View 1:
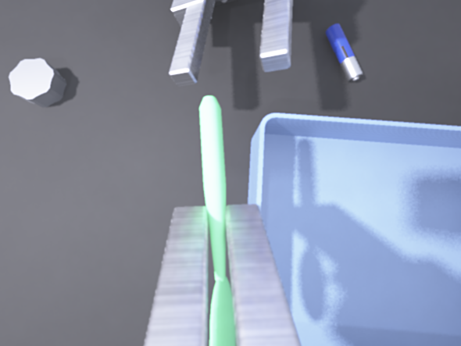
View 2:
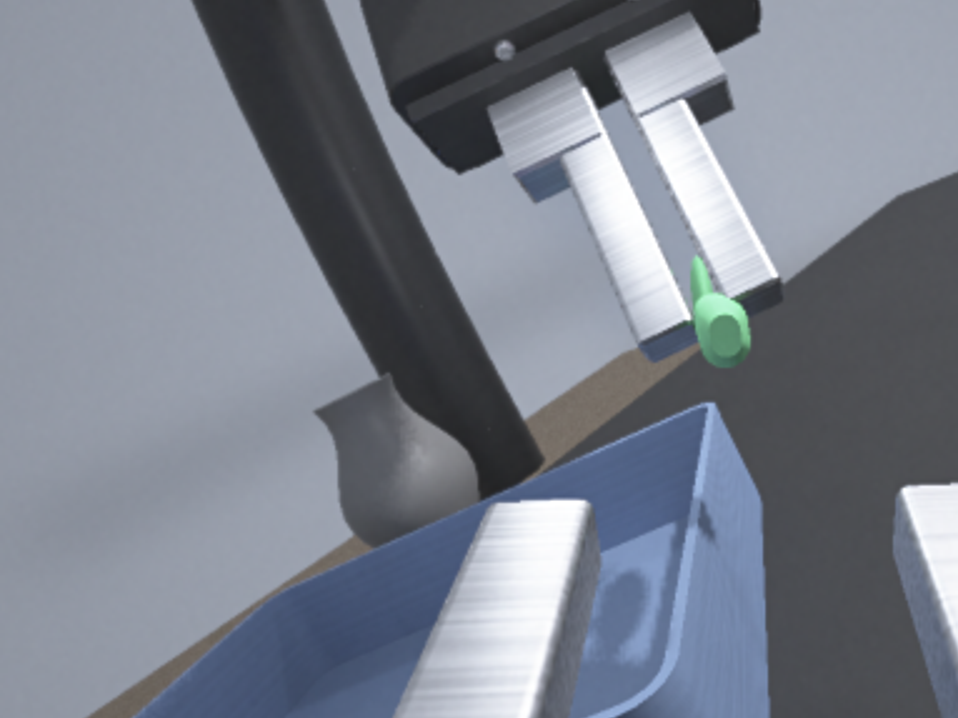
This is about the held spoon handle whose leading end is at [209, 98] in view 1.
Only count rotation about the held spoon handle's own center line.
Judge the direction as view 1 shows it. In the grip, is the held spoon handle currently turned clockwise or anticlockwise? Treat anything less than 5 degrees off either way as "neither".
anticlockwise

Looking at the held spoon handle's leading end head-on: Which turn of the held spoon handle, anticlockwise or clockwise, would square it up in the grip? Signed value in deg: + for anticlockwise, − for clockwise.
16.6

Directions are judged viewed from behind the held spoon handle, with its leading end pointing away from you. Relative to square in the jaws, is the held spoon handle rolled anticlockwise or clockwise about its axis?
anticlockwise
